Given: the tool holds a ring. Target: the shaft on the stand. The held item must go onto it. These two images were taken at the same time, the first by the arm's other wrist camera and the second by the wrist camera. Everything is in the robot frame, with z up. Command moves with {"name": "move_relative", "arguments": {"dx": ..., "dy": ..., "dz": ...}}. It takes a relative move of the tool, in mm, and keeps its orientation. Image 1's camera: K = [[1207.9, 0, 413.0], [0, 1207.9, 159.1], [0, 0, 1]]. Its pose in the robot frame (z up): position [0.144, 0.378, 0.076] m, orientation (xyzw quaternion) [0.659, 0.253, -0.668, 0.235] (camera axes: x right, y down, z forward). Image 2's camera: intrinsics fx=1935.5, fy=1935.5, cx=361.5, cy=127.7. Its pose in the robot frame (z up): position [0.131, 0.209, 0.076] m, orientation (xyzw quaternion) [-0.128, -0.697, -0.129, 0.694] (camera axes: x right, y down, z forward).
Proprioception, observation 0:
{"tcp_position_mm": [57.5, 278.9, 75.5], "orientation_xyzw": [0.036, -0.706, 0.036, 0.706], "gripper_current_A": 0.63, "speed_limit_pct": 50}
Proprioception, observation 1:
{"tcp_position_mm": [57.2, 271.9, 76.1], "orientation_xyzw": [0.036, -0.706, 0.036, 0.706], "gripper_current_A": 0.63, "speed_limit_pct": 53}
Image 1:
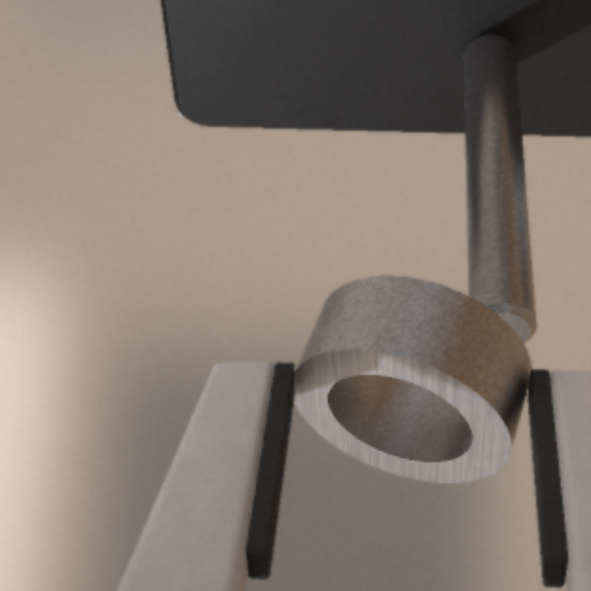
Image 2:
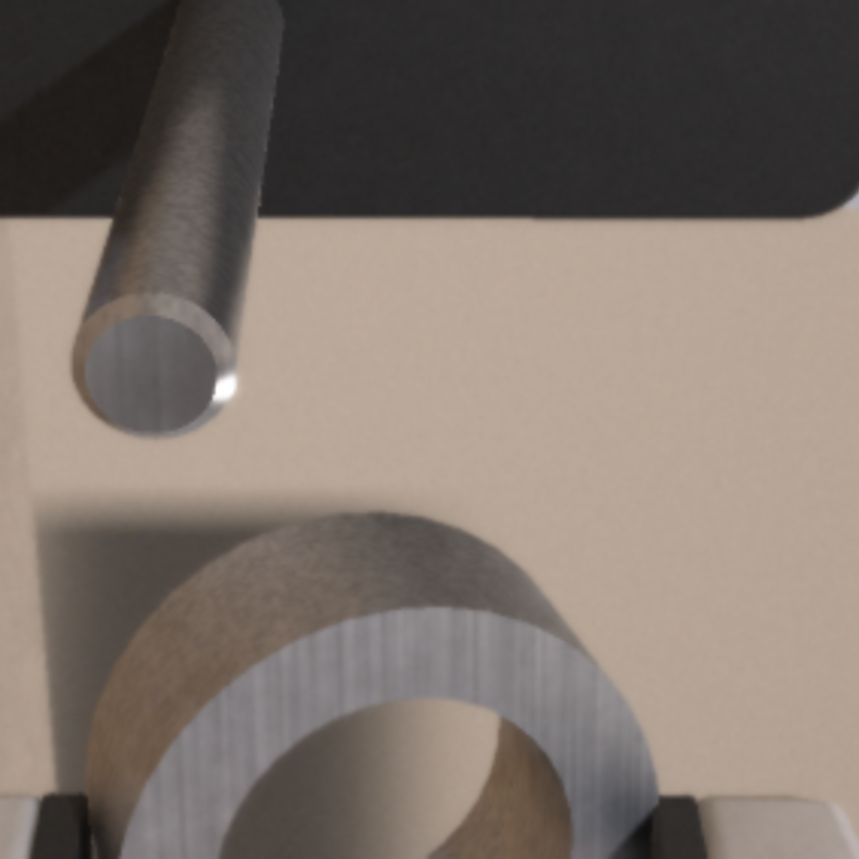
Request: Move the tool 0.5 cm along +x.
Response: {"name": "move_relative", "arguments": {"dx": 5.0, "dy": 0.0, "dz": 0.0}}

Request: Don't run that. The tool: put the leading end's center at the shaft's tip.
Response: {"name": "move_relative", "arguments": {"dx": -14.1, "dy": -13.2, "dz": -10.3}}
